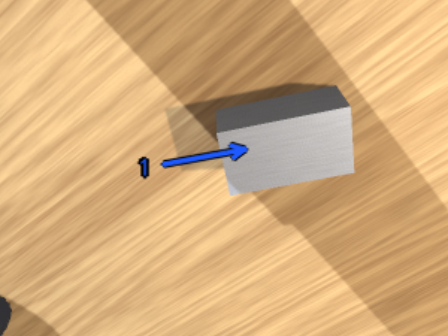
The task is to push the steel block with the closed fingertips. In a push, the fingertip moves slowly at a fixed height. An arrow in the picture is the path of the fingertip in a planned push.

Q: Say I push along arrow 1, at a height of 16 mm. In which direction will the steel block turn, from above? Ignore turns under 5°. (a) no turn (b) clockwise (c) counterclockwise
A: a
